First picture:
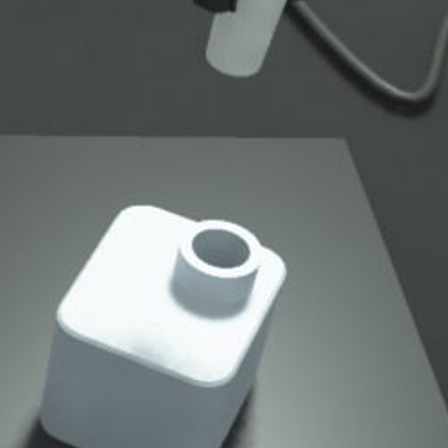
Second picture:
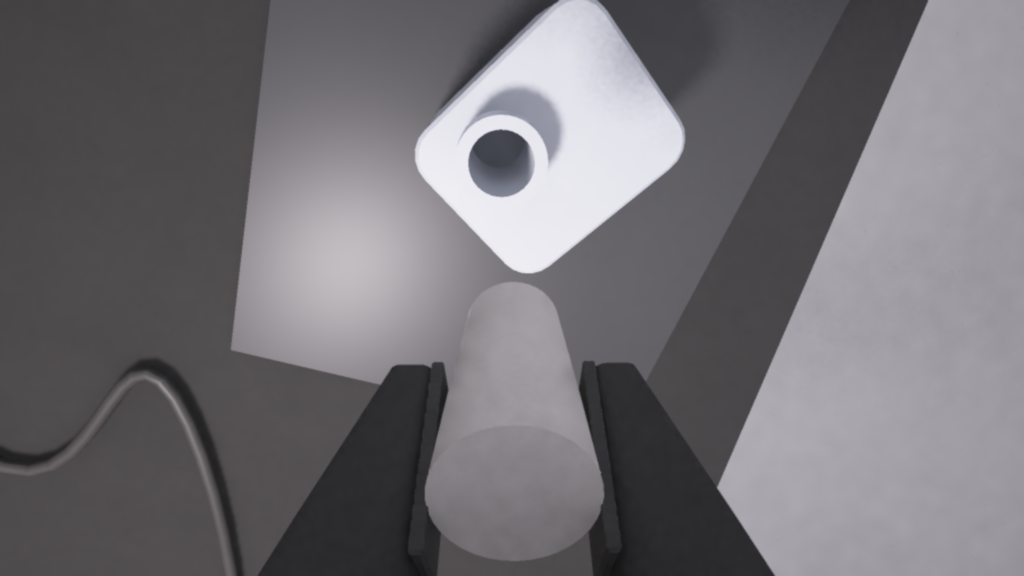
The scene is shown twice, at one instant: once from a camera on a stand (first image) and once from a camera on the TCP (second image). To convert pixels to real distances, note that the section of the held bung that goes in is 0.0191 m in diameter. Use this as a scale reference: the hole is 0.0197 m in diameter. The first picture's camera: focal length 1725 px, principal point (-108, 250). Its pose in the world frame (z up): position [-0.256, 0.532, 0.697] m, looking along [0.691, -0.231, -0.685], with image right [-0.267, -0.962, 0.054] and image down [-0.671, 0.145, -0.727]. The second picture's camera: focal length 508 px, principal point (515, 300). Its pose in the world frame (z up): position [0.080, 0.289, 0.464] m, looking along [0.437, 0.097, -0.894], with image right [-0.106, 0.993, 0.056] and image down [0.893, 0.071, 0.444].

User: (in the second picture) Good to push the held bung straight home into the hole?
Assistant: No. Tilt the held bung's tail end 3° right and 2° down in the image, pivoting on its leading end. Shift the held bung 17 mm up in the image. Then slide it straight in.
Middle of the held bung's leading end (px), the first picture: (233, 58)
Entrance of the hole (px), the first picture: (220, 248)
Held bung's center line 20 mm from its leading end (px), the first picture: (249, 6)
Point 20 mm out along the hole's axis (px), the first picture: (232, 203)
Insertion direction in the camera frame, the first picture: [-0.05, 0.73, 0.68]
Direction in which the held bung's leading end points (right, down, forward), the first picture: [-0.11, 0.71, 0.70]
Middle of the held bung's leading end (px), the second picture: (513, 324)
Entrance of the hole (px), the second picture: (501, 164)
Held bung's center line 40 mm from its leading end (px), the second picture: (514, 474)
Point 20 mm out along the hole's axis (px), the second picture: (504, 180)
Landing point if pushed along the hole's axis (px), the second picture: (501, 220)
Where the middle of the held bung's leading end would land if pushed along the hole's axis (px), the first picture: (196, 215)
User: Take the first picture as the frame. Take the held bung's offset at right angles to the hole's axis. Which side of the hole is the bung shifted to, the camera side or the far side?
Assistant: The far side, 13 mm.
